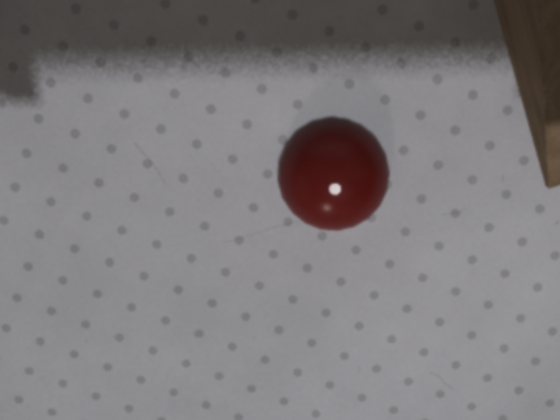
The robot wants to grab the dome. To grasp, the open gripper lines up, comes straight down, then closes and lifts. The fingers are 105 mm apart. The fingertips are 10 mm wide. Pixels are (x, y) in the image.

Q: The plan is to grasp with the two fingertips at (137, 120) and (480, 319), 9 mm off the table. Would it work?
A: No.
